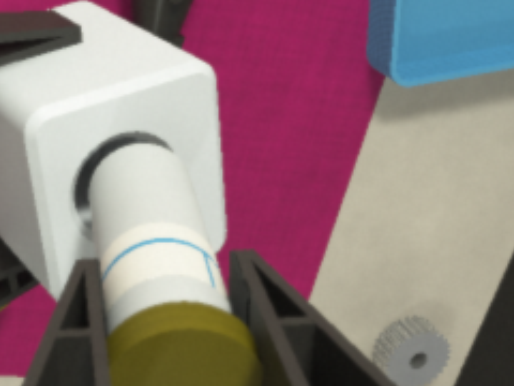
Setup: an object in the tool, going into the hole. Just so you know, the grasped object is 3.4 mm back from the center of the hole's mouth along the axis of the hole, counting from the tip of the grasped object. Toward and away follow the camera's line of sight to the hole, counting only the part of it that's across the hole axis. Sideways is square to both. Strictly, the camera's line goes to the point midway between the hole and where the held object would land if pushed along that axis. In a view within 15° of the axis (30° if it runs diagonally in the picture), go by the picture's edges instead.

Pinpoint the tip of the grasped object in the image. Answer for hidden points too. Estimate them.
(139, 190)

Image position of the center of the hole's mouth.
(125, 190)

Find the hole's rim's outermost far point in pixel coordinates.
(158, 217)

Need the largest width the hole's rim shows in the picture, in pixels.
106 px

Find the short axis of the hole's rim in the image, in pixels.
87 px

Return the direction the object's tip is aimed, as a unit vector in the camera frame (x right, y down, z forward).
[0.01, -0.52, 0.85]

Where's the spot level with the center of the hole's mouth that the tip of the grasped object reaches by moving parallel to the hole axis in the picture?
(132, 184)

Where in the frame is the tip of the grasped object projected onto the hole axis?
(133, 197)

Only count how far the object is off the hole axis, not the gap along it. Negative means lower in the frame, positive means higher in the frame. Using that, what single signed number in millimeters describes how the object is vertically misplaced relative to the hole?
+1.8 mm

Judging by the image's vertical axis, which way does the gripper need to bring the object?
Down

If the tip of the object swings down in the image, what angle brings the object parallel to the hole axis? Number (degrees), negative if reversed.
15

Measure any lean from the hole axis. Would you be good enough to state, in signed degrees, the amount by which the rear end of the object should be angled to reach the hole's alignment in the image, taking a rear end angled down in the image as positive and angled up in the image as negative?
-15°

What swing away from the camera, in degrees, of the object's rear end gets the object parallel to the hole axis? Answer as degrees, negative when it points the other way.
15
